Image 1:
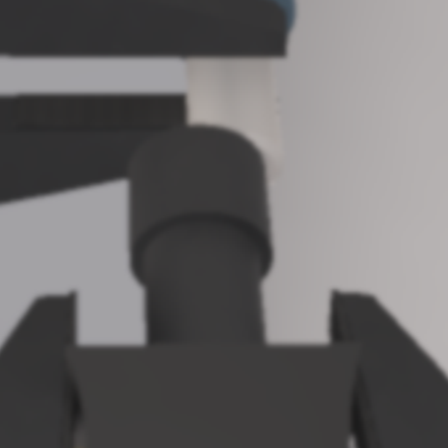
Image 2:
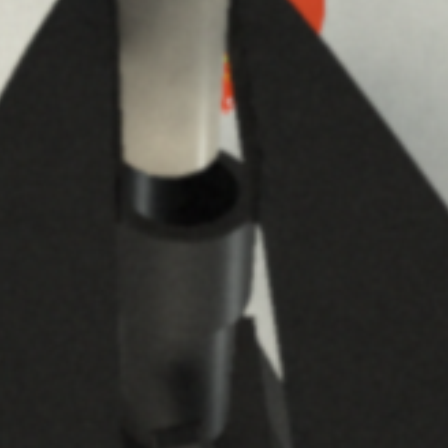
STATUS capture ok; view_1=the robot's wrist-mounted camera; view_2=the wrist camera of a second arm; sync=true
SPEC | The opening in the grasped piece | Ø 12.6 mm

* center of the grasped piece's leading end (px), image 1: [196, 171]
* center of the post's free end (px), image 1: [237, 171]
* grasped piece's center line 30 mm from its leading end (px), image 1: [207, 370]
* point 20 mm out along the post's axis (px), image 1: [247, 298]
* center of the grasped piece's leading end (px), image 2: [182, 187]
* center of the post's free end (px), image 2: [166, 148]
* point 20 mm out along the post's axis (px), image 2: [162, 279]
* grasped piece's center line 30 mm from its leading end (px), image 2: [173, 379]
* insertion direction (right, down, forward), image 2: [0.00, -0.86, -0.52]
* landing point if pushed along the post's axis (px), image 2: [182, 178]
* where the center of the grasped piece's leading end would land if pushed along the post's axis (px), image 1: [196, 164]

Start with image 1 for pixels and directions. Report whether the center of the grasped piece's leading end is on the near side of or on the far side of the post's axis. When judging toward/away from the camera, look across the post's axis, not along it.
near side

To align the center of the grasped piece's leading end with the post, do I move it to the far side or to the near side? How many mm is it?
far side, 1.9 mm
